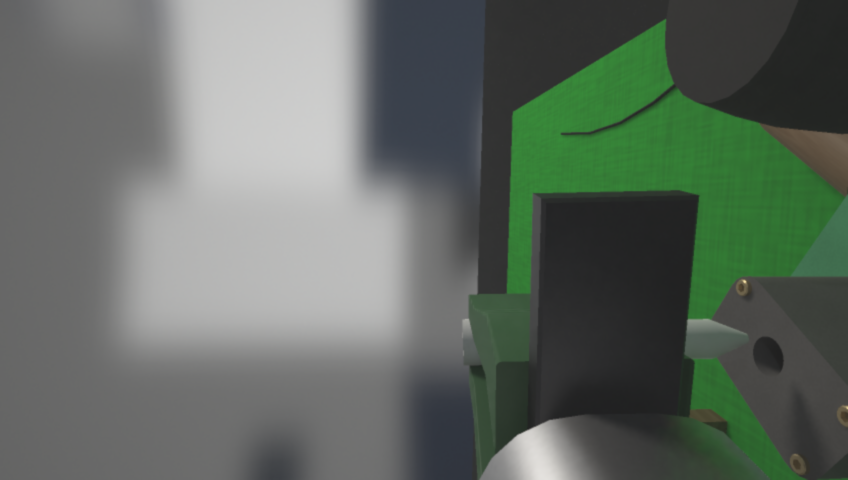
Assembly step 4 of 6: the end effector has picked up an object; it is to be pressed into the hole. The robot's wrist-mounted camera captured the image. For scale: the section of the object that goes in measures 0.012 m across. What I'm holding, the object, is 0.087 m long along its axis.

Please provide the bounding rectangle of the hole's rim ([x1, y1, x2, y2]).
[753, 336, 783, 376]

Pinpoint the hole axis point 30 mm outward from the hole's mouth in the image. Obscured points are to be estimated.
(679, 357)

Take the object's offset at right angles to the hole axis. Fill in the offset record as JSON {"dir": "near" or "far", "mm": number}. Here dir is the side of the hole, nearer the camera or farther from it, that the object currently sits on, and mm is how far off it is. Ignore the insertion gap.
{"dir": "near", "mm": 6.5}

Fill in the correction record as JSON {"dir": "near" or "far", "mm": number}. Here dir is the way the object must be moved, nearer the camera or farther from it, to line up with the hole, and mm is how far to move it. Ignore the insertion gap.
{"dir": "far", "mm": 6.5}

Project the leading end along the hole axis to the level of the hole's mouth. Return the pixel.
(780, 338)

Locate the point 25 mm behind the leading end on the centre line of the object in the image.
(662, 339)

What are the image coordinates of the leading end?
(746, 338)

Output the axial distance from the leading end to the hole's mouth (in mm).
11.6

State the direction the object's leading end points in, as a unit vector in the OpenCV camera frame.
[1.00, -0.03, -0.07]

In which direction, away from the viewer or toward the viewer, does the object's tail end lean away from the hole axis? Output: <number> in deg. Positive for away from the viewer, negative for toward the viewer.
10

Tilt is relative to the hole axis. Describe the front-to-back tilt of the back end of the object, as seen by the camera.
Leaning away from the camera

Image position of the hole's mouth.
(767, 356)
